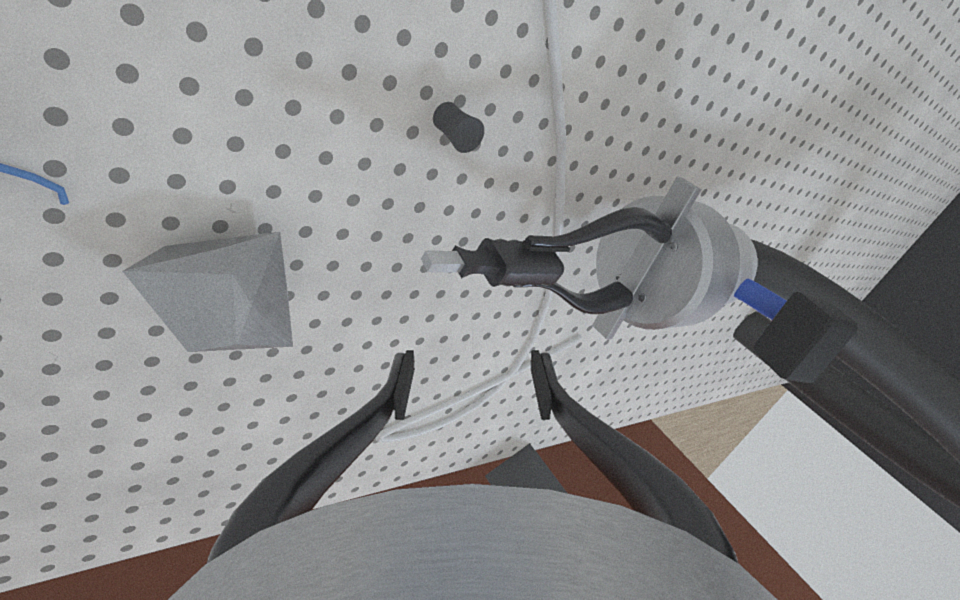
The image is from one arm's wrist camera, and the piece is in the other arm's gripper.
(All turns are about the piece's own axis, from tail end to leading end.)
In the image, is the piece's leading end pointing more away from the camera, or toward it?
toward
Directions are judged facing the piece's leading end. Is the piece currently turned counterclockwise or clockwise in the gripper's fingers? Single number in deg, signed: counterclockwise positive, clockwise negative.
-12.5
